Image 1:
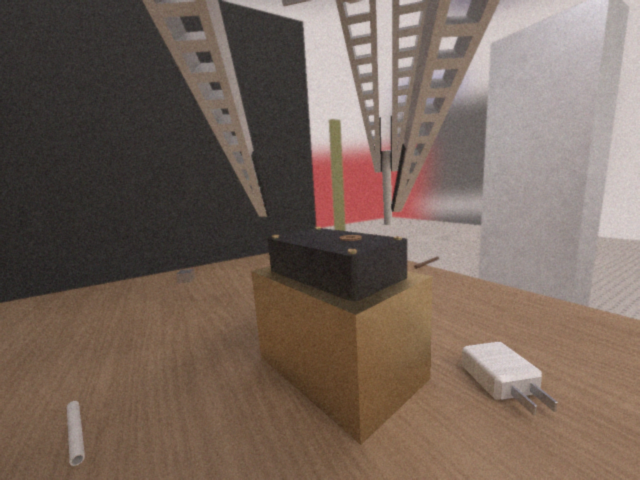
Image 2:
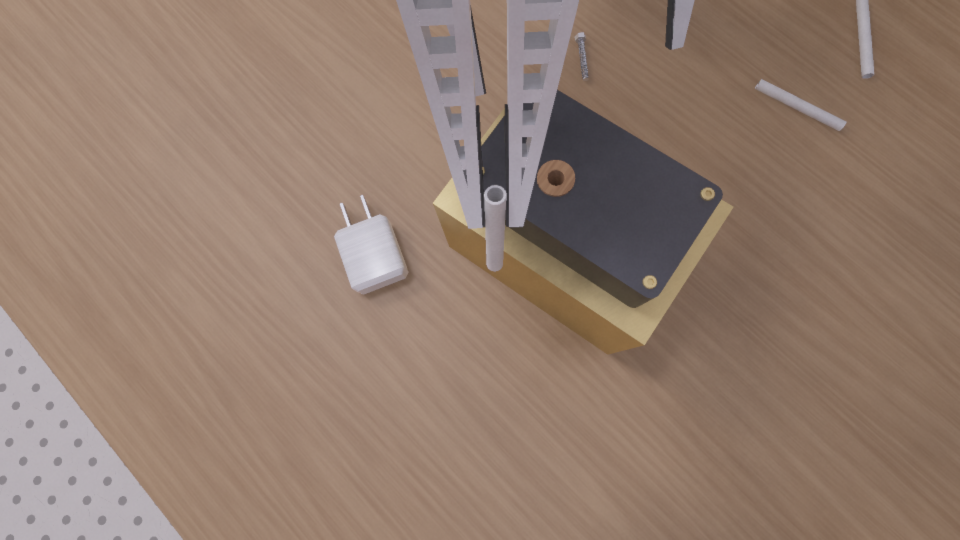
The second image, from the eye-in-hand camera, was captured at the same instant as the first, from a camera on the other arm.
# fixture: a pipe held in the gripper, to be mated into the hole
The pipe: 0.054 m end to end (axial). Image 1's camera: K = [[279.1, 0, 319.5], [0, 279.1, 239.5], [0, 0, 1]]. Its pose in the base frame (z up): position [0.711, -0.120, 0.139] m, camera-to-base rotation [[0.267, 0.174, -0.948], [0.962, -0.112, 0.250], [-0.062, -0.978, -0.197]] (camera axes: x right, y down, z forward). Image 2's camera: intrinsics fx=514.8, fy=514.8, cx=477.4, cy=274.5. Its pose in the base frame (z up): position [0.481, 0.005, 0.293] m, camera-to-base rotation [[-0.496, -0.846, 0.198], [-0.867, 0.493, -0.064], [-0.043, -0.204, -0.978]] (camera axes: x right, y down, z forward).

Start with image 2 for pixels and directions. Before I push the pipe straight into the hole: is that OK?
Not yet. Swing the pipe's upper end 7 deg nearer to the camera, pivoting on its tip. Shift the pipe 18.1 mm to the right and 38.6 mm further from the camera. Then slide it straight in.
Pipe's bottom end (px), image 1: [388, 224]
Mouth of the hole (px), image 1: [350, 236]
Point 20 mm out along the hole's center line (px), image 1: [349, 207]
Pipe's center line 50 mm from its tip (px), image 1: [386, 156]
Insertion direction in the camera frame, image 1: [0.06, 0.98, 0.20]
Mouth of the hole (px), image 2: [556, 177]
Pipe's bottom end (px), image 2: [494, 263]
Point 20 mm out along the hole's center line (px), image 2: [562, 155]
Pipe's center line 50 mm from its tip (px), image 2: [495, 201]
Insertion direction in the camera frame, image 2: [0.04, 0.20, 0.98]
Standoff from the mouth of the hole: 2.8 mm
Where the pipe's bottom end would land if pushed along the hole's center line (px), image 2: [494, 265]
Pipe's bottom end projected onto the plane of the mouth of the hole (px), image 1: [388, 227]
